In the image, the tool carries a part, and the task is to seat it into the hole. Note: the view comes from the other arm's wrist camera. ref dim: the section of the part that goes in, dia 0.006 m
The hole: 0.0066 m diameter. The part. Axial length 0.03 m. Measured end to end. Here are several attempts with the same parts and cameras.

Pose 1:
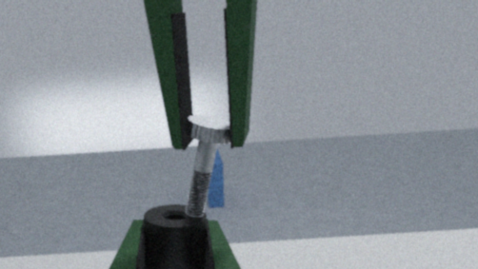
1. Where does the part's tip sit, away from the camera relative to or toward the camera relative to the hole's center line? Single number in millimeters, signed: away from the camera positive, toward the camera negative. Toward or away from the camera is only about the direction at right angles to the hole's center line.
-0.3
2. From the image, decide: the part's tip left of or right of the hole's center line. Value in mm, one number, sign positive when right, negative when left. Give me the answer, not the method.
6.0

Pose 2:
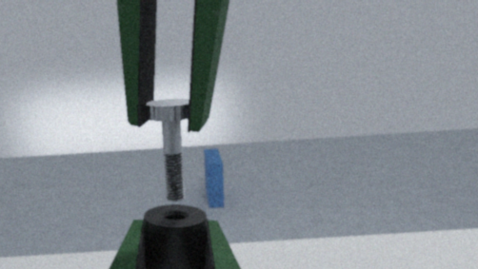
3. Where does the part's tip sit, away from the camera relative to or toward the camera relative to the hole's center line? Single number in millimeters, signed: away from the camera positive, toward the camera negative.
0.1
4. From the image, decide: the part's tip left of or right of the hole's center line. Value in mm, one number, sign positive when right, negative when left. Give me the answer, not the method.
0.1

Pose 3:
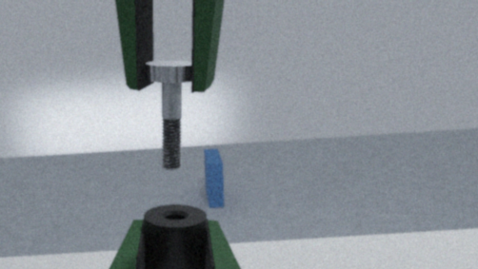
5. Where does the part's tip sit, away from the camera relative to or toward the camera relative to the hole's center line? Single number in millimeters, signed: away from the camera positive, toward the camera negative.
-4.5
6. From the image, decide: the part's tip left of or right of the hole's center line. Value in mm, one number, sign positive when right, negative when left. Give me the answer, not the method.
-1.1

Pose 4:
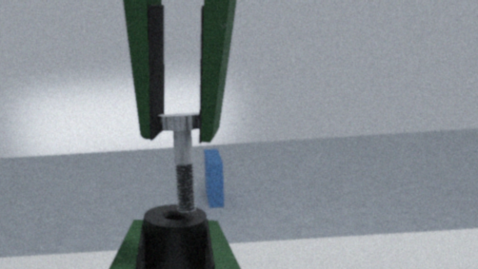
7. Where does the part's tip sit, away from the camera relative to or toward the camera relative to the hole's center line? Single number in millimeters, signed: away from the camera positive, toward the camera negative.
-0.6
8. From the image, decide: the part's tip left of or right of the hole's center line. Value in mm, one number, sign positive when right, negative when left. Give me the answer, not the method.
3.6

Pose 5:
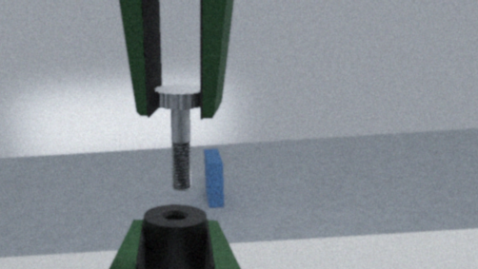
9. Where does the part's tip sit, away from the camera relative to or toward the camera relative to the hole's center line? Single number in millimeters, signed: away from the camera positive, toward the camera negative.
-3.0
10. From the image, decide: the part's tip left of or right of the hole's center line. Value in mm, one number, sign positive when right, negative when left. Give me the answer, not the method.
2.0

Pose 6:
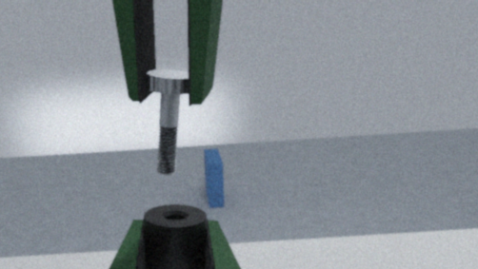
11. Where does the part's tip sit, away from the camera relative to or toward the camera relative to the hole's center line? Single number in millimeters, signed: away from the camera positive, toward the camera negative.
2.3
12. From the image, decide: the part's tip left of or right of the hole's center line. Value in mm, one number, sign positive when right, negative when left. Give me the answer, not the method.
-2.9

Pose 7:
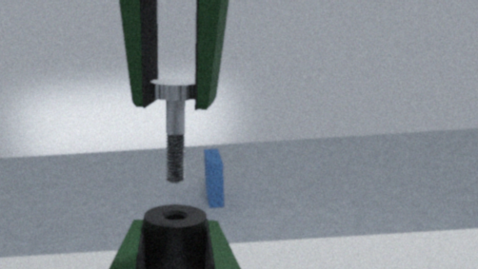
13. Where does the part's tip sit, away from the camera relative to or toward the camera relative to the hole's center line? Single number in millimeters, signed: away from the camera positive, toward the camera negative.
0.0
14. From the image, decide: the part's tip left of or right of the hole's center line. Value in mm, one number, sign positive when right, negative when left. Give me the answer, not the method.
0.0

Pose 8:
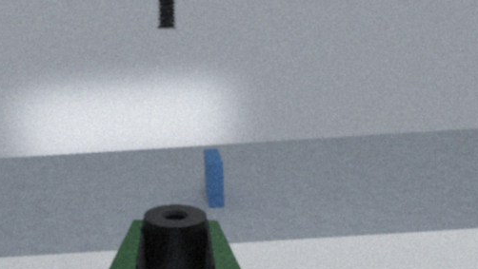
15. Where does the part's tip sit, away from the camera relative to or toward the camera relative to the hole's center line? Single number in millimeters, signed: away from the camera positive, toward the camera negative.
5.1
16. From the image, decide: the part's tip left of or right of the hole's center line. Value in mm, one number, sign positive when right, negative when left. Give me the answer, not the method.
-2.5
